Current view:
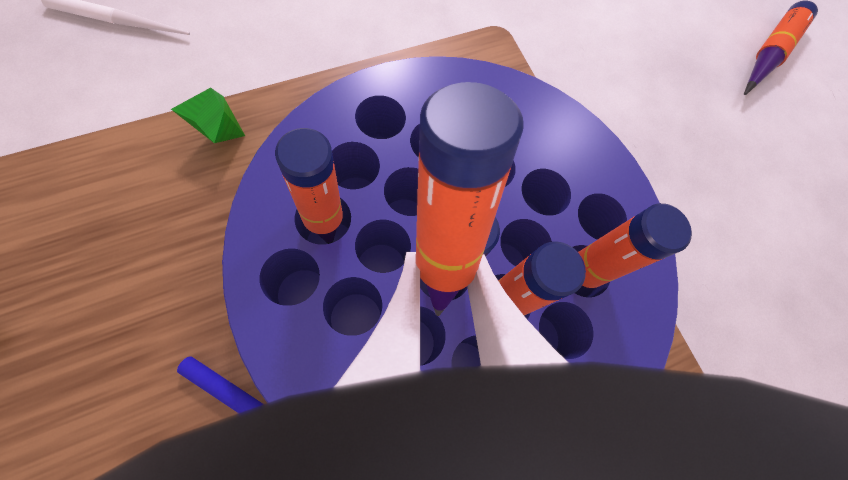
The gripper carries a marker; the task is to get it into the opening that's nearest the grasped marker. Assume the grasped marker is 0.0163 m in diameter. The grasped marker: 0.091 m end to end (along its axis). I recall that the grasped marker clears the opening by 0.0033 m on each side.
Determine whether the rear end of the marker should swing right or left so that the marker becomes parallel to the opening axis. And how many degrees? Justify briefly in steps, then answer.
Leading end at [438, 313]
50 mm back along its center line: [450, 242]
If it were straight, that would be at [469, 281]
The difference has a component of 16.8 px left
At about 4.22 px/mm, that's 16.8 / 4.22 = 4.0 mm
Its rear end leans asin(4.0 / 50) = 5° that way, so its leading end points right
Answer: Right, 5°
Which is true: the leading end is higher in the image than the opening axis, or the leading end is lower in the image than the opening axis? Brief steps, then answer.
Leading end at [438, 313], opening at [416, 335]
Gap along the axis ≈ 26.0 mm
Pushed straight in, it lands at [428, 323]
Its miss has a component of 11.9 px up in the image
Scale that way ≈ 2.59 px/mm
Offset = 11.9 / 2.59 = 4.6 mm
Answer: Higher
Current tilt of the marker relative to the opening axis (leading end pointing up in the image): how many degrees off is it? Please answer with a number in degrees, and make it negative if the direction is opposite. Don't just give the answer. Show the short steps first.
Leading end at [438, 313]
50 mm back along its center line: [450, 242]
If it were straight, that would be at [469, 281]
The difference has a component of 39.2 px up in the image
At about 4.14 px/mm, that's 39.2 / 4.14 = 9.5 mm
Its rear end leans asin(9.5 / 50) = 11° that way, so its leading end points down in the image
Answer: -11
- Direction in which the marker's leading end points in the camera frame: [-0.03, 0.48, 0.87]
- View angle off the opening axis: 8°
